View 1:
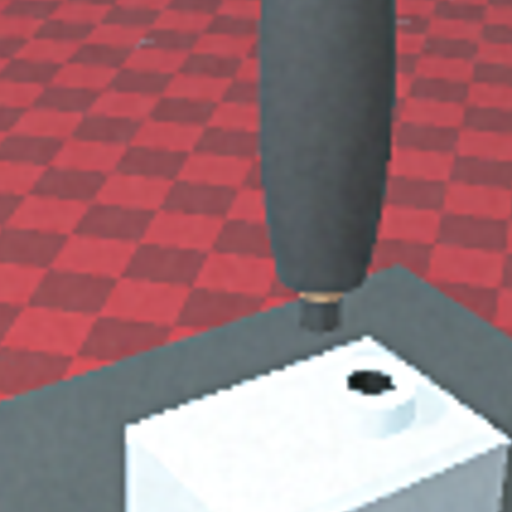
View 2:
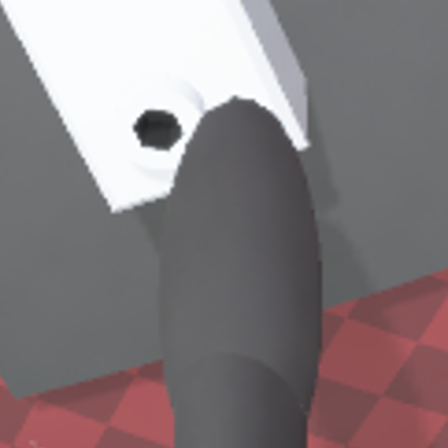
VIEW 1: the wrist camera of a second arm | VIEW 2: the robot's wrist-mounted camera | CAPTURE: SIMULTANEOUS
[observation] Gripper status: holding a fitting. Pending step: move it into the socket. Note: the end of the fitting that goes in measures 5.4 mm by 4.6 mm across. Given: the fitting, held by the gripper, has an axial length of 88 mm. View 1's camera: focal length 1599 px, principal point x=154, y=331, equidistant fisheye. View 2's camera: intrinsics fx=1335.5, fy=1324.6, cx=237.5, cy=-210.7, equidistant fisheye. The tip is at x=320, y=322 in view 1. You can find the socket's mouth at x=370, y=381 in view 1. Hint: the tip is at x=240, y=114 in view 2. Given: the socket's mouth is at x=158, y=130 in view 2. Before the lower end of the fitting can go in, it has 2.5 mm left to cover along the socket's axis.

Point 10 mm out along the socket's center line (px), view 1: x=376, y=305
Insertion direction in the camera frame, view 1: [0.01, 0.85, 0.53]
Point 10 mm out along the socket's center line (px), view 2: x=150, y=174
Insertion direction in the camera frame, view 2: [0.03, -0.25, 0.97]
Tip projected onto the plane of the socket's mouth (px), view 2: x=240, y=104
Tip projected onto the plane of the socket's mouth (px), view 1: x=319, y=340
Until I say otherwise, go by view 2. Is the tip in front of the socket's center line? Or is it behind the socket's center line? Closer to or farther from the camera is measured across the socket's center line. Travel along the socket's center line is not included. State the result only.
In front
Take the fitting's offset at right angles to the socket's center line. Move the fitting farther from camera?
Yes
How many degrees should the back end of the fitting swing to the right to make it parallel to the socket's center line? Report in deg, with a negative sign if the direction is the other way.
-1
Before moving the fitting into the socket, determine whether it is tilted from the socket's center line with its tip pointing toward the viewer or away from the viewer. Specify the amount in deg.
Away, 1°
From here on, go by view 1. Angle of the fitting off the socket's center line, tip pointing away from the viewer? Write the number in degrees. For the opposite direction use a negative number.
-1
